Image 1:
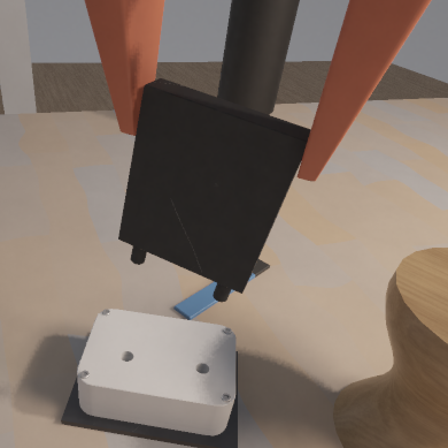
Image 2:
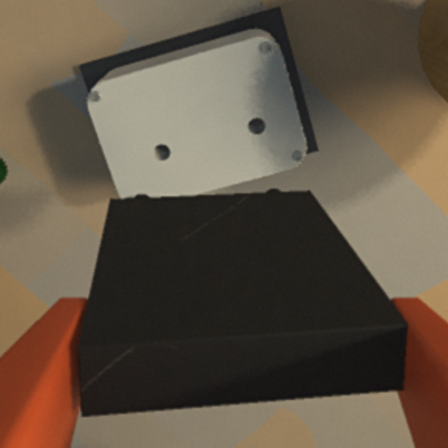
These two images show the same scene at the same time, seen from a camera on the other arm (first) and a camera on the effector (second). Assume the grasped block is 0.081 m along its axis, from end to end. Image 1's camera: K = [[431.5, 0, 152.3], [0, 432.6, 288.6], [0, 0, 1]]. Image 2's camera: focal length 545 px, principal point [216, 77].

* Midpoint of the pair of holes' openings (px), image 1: [164, 362]
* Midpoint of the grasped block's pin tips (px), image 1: [177, 278]
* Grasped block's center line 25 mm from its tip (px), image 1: [190, 235]
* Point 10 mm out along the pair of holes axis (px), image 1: [165, 350]
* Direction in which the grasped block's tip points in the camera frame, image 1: [-0.19, 0.74, 0.64]
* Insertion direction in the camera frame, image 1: [-0.06, 0.77, 0.64]
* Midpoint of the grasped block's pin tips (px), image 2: [208, 200]
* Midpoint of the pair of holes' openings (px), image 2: [208, 139]
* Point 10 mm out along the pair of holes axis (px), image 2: [208, 147]
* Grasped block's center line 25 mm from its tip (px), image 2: [216, 234]
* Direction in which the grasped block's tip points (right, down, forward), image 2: [-0.11, -0.17, 0.98]
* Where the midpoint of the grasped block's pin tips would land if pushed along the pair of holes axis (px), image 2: [212, 140]
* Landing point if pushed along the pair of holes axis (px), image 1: [166, 363]
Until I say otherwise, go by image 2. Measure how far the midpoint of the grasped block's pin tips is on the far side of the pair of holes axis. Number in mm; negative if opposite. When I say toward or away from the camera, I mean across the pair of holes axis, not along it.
0
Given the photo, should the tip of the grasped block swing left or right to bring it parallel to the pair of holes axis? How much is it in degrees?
7 degrees right
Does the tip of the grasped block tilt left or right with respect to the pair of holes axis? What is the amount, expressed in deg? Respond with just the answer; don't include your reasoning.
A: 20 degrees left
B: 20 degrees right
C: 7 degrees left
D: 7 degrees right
C
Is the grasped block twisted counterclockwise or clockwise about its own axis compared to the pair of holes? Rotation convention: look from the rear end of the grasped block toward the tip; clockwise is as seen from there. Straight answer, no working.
Clockwise
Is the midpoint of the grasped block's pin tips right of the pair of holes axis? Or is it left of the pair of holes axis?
Right
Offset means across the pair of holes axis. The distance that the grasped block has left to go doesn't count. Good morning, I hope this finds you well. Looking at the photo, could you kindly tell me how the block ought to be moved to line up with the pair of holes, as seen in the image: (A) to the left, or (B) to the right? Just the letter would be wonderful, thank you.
A
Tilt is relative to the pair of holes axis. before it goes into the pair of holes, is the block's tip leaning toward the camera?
no
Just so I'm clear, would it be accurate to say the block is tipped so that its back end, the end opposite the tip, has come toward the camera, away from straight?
Yes
